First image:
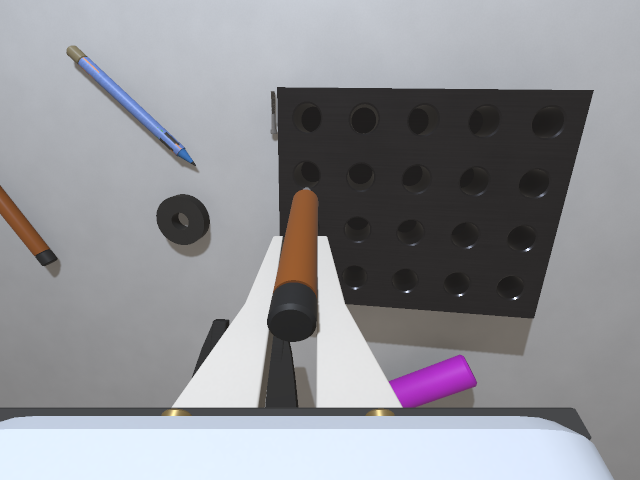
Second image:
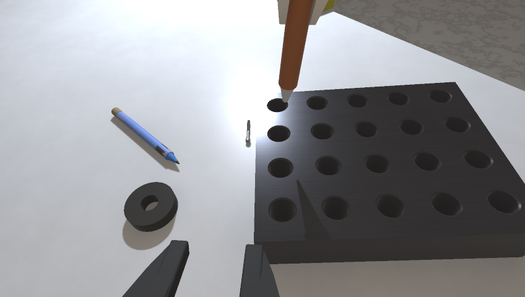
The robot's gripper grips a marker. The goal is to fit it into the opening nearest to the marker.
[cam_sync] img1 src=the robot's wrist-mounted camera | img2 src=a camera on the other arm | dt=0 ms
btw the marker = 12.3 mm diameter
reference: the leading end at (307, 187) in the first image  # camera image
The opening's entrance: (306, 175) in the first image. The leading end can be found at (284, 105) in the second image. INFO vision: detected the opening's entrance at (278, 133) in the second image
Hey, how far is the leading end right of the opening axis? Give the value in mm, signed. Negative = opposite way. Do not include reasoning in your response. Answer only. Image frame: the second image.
5.0
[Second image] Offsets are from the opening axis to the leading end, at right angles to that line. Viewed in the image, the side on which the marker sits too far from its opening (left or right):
Right
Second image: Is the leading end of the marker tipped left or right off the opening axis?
Left
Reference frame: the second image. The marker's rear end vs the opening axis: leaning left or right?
Right
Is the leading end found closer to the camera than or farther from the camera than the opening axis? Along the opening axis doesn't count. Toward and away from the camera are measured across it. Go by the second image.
Closer
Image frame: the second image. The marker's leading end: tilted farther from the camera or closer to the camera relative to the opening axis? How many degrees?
Farther, 9°
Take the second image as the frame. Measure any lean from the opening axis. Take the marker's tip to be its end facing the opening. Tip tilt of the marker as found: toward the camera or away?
As found, the tip is tilted 9° away from the camera.
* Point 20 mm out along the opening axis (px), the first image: (301, 179)
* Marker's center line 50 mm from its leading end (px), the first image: (302, 226)
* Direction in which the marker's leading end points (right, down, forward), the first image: [0.00, -0.46, 0.89]
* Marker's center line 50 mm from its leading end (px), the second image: (293, 47)
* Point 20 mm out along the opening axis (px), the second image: (277, 114)
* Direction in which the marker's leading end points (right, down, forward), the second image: [-0.04, 0.54, 0.84]
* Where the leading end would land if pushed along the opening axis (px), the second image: (285, 135)
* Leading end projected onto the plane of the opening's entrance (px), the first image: (314, 179)
